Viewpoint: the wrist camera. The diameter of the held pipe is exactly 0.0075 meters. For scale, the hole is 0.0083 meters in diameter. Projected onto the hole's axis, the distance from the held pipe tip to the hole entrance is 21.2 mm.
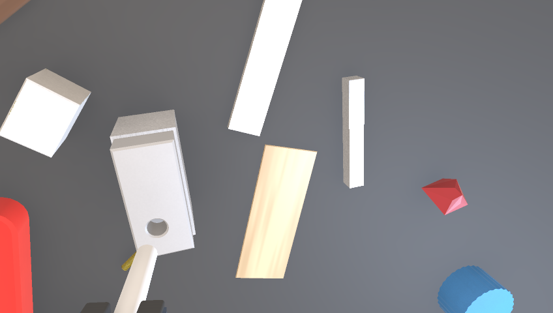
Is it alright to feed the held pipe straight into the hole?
Not yet. Swing the held pipe's tail end 6° right and 7° away from the camera, pivoting on its tip. Shift the held pipe 3.3 mm right and 1.7 mm away from the camera. Then push it straight in.

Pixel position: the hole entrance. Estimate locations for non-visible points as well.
(156,228)

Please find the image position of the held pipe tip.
(146,253)

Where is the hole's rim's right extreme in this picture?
(167,228)

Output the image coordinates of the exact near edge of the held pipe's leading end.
(147,244)

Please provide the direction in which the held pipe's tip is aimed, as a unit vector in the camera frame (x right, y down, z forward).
[-0.18, -0.23, 0.96]

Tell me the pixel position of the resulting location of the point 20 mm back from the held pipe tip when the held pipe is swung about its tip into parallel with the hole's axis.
(144,289)

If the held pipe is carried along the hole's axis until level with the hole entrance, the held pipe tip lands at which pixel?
(149,224)

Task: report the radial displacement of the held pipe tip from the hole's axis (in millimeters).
3.7
